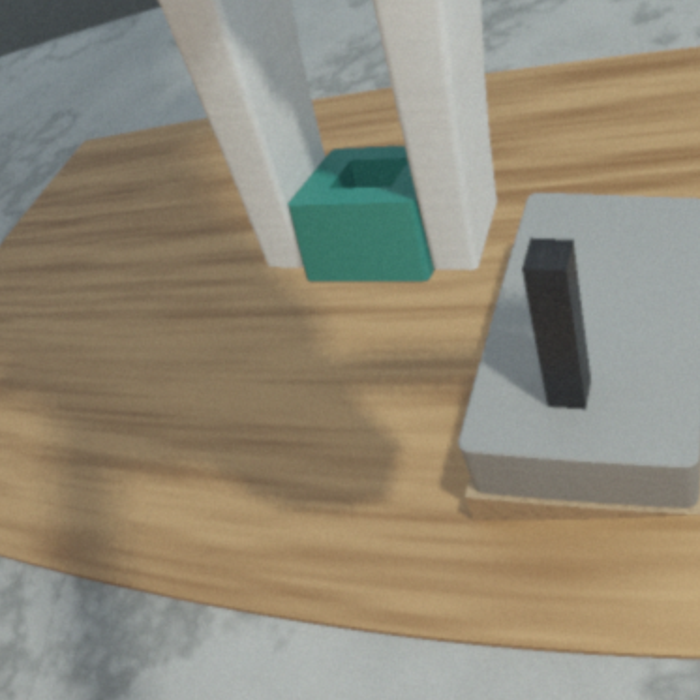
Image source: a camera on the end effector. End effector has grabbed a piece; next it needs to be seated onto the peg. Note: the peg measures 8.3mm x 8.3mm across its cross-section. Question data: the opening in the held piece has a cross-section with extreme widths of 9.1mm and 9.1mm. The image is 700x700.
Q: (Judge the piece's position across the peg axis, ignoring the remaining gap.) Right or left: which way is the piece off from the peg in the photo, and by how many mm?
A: Left, 25 mm
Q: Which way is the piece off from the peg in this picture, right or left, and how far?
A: Left, 25 mm
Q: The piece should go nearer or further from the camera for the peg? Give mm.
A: Further, 25 mm.
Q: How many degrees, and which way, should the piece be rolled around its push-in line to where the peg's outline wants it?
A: 3° clockwise.
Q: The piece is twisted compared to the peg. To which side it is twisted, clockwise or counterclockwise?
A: Counterclockwise
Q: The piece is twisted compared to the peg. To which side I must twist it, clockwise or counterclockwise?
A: Clockwise
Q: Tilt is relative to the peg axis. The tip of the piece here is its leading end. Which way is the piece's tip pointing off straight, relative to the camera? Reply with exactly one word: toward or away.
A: toward
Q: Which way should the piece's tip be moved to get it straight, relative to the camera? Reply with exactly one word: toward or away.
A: away
